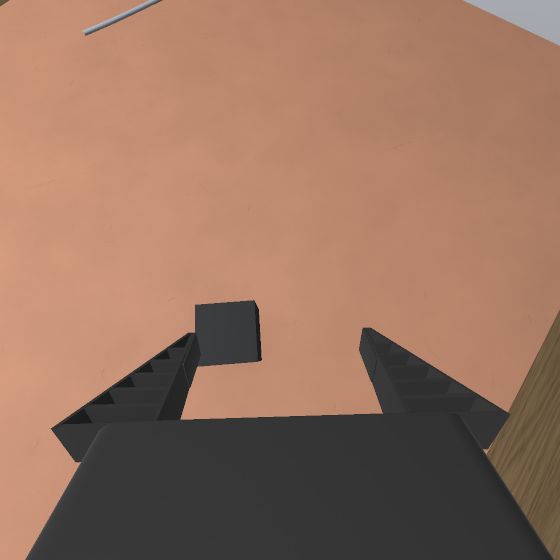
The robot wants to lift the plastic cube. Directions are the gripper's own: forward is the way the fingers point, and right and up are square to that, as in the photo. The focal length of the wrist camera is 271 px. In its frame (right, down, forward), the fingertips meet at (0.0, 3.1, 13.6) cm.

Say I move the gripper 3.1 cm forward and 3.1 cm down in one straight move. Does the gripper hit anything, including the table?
Yes

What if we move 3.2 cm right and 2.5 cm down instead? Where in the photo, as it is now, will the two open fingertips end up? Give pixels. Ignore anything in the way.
(264, 376) and (412, 371)

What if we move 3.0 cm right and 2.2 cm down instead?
(260, 372) and (410, 367)
